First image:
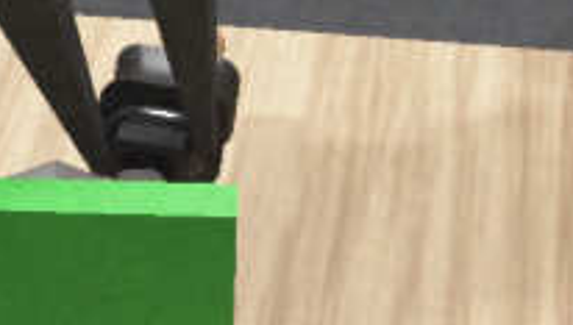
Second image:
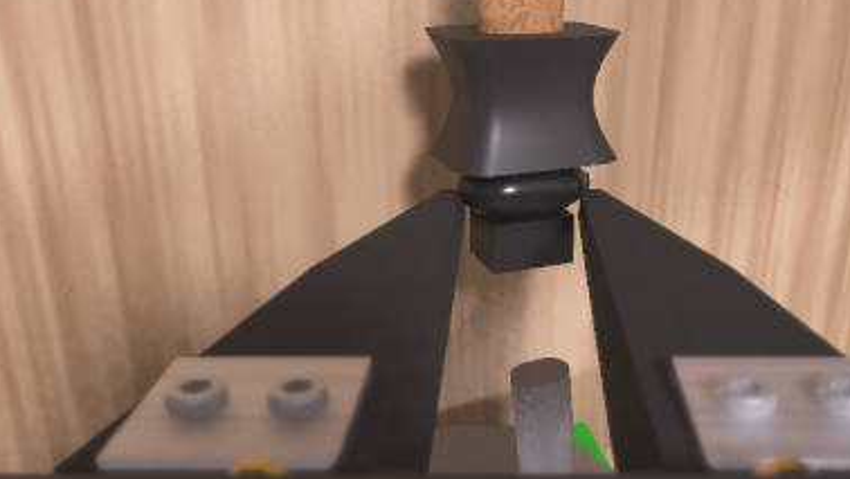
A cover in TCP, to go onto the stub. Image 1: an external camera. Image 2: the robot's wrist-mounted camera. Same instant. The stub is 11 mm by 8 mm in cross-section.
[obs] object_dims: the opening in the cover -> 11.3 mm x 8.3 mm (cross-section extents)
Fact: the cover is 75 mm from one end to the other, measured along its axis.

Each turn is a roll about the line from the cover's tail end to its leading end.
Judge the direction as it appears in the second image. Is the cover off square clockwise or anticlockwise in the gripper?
anticlockwise
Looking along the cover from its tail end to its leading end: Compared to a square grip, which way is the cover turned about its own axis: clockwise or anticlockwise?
anticlockwise
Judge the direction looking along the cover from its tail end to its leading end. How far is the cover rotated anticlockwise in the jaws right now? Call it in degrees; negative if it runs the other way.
22
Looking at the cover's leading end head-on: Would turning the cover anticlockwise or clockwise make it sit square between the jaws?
anticlockwise
